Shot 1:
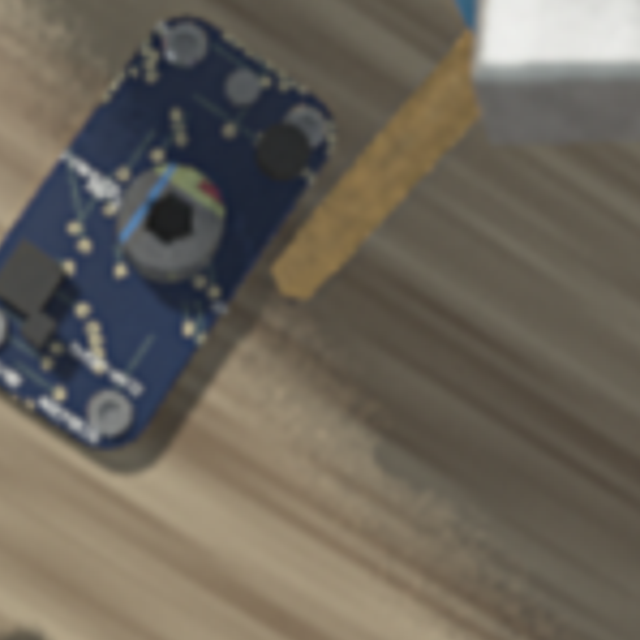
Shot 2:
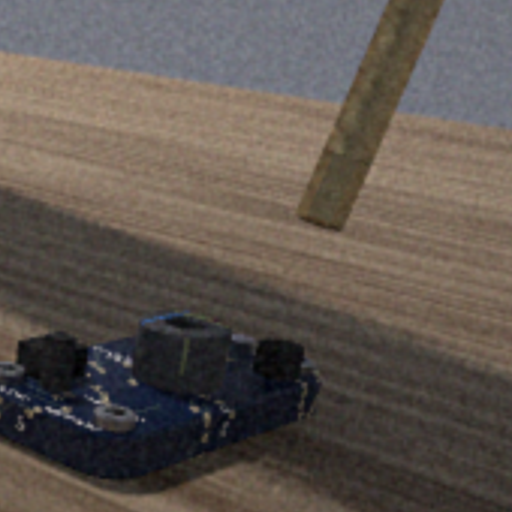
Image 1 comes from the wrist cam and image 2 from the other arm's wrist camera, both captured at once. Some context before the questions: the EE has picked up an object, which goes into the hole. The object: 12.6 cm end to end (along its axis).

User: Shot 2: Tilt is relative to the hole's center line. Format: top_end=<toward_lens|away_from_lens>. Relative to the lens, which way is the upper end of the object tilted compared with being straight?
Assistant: top_end=away_from_lens
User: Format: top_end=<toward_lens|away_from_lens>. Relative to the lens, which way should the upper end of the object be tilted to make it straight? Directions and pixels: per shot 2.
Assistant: top_end=toward_lens
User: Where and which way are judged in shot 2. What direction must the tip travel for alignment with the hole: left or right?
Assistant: Left
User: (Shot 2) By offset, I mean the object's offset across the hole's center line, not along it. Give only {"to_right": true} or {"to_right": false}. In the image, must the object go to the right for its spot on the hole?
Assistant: {"to_right": false}
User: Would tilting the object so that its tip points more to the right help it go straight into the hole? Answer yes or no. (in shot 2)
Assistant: yes
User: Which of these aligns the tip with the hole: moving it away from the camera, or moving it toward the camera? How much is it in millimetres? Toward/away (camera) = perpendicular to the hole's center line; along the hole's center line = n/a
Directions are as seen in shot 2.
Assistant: 10.1 mm away
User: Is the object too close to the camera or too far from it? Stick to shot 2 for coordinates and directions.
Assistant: Too close
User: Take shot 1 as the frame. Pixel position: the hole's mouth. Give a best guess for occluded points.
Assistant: (170, 218)
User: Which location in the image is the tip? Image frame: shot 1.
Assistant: (295, 276)
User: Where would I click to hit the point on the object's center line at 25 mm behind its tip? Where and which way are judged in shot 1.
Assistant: (364, 197)
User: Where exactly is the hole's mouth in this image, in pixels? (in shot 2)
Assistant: (186, 323)
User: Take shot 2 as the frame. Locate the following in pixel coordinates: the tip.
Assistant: (317, 224)
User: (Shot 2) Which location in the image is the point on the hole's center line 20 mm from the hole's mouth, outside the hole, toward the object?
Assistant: (207, 201)
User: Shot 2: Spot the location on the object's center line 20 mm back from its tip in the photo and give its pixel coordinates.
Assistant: (375, 93)
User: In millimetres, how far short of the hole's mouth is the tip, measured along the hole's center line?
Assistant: 20.6 mm
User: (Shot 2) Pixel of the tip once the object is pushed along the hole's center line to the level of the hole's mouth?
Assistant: (290, 357)
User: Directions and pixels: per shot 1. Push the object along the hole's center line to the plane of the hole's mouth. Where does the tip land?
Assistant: (281, 298)
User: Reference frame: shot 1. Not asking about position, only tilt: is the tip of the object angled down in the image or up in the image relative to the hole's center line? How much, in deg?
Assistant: 14° down
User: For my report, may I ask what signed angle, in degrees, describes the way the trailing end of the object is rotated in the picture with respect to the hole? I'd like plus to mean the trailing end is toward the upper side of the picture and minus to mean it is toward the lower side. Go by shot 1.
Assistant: +14°
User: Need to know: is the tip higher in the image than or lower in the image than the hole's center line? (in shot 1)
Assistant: Lower
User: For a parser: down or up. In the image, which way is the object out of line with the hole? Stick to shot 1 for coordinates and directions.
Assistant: down
